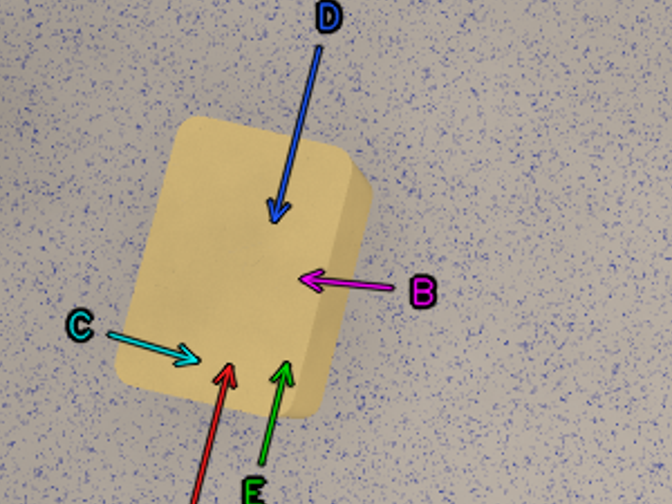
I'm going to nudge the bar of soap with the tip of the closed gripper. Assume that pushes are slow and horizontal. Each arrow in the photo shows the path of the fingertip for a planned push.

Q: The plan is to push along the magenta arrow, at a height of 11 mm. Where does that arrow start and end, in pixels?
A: From (391, 288) to (302, 279)

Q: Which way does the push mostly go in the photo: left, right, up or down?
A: left

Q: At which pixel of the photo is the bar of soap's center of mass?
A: (252, 273)

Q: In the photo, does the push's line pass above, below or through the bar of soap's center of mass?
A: Through it

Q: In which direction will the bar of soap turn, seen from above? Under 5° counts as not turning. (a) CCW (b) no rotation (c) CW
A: b
